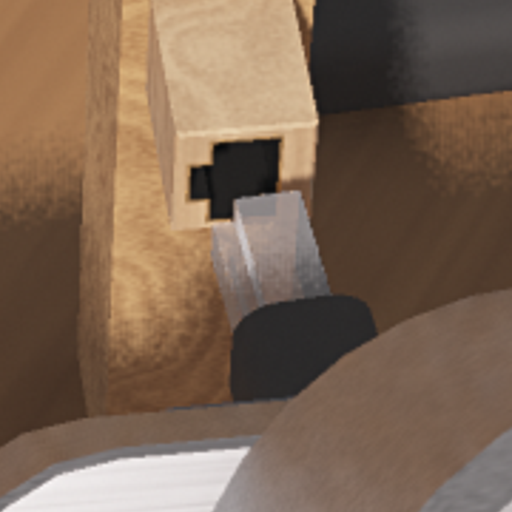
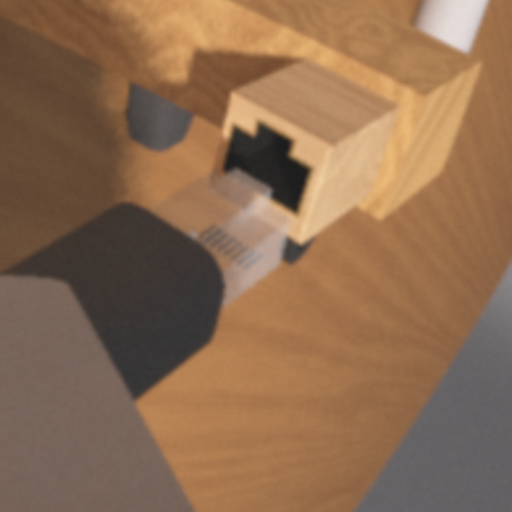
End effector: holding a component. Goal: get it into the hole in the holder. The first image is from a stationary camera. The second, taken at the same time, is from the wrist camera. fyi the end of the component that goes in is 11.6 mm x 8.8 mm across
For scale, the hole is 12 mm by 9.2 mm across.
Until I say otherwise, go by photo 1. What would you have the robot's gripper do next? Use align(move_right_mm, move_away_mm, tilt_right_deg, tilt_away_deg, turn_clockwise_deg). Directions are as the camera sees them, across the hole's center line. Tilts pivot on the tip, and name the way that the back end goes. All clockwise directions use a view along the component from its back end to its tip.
align(-1.0, 4.2, -4, -1, 0)
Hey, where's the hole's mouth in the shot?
(244, 179)
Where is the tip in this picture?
(264, 230)
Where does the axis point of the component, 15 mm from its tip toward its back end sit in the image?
(298, 346)
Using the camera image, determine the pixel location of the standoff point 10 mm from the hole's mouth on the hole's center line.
(259, 253)
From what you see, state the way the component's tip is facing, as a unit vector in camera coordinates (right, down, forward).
[-0.19, -0.69, 0.70]
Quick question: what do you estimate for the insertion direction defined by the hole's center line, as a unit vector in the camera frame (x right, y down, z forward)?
[-0.12, -0.69, 0.71]
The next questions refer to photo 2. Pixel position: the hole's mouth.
(265, 169)
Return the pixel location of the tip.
(246, 216)
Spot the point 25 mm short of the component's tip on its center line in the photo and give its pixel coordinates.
(100, 317)
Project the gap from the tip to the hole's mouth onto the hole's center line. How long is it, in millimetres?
11 mm
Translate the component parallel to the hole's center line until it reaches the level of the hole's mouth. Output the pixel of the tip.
(292, 187)
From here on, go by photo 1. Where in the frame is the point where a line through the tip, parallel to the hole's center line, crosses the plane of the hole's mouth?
(249, 151)
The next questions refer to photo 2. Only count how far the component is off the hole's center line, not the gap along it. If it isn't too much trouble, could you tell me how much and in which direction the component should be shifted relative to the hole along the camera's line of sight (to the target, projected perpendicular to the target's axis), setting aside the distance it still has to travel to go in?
2 mm away from the camera
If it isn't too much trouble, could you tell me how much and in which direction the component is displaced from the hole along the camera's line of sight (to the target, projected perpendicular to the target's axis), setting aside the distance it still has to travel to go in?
2 mm toward the camera
